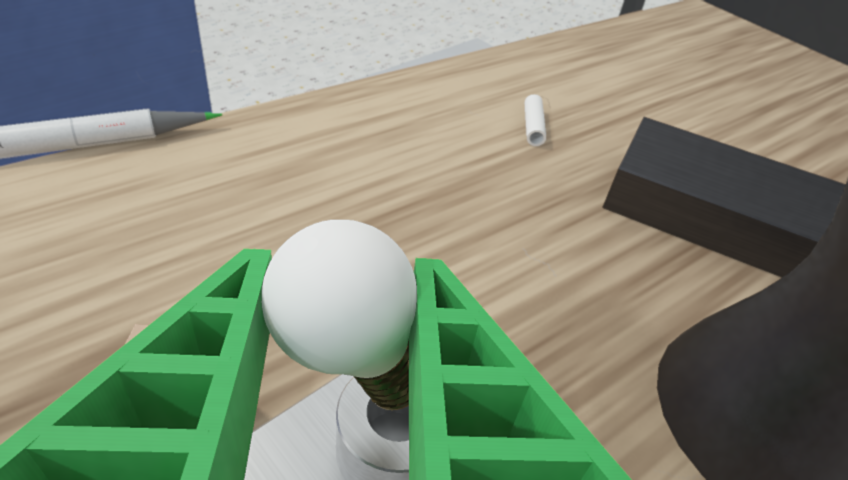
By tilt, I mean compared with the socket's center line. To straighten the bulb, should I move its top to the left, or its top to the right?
Top to the right

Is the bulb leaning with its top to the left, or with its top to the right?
Top to the left

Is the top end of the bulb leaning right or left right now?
Left

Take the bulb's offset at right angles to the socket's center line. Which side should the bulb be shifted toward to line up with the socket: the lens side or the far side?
the far side

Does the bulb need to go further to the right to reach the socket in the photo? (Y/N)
Y

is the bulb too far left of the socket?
yes

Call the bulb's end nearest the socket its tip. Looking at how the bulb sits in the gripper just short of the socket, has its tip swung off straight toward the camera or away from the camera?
Its tip has swung 4° away from the camera.

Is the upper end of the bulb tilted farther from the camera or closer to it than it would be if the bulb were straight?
closer
